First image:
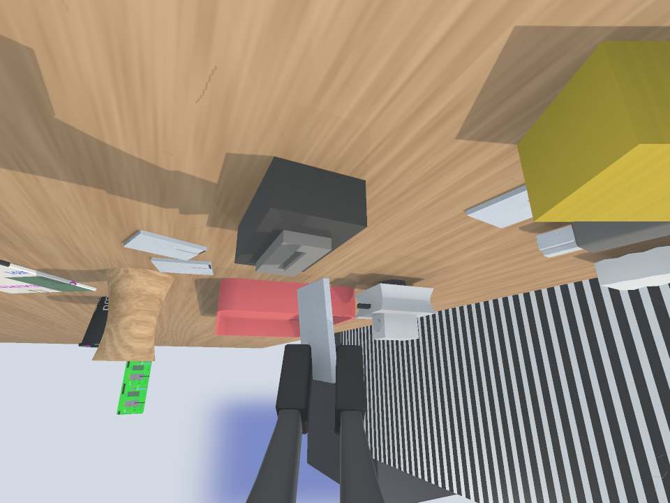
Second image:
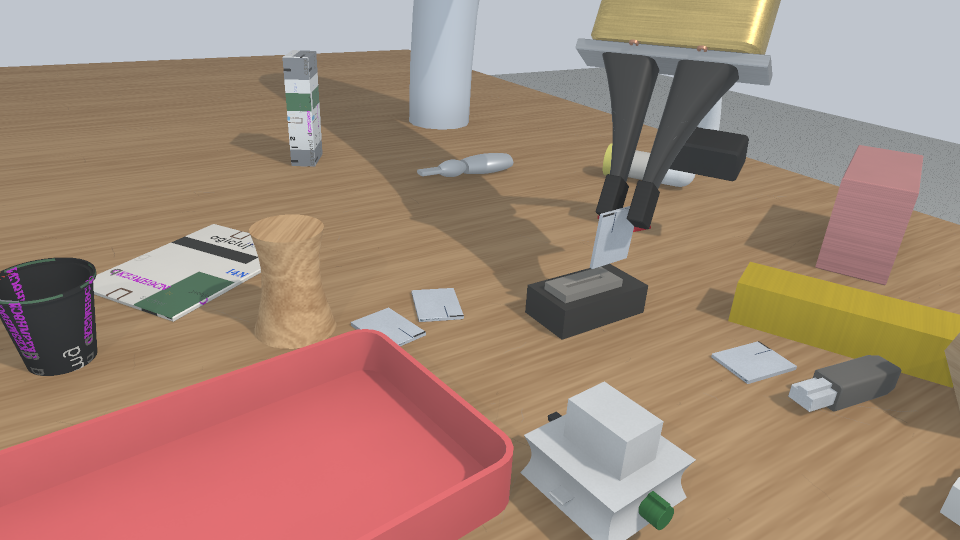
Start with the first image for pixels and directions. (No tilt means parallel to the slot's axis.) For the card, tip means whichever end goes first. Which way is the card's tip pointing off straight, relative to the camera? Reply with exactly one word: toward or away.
toward

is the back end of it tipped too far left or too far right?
right

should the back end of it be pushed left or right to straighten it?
left

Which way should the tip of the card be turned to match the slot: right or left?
Right

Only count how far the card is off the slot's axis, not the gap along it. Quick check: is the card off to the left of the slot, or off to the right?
It's off to the right.

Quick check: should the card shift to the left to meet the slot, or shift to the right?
It should shift to the left.

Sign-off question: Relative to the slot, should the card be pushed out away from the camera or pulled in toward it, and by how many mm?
Out away from the camera, 8.3 mm

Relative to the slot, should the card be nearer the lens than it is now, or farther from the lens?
Farther

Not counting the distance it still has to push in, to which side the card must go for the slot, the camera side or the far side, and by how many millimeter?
To the far side, 8.3 mm.
